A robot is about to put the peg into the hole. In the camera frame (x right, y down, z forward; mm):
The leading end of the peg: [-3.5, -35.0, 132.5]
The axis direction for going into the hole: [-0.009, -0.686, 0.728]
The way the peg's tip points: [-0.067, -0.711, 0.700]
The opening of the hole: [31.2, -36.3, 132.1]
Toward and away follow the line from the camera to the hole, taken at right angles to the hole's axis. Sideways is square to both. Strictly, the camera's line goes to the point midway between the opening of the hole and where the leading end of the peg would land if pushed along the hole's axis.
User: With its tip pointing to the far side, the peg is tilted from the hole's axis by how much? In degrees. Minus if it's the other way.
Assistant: -3
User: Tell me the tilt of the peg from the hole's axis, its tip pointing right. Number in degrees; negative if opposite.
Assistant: -3
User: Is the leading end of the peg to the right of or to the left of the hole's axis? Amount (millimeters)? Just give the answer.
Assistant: left, 34.1 mm
